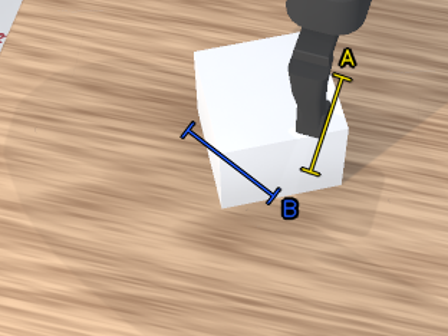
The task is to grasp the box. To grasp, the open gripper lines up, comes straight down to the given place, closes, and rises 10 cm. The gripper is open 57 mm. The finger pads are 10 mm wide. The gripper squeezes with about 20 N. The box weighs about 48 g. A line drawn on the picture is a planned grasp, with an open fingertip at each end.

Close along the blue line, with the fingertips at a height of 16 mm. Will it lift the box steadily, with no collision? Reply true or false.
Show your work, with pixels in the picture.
Open fingertips: (187, 130) and (273, 196)
Way in: clear.
The fingers overlap it by 36 mm from their tips.
They meet a corner or a slope.
That's too steep for friction to hold.
Answer: false
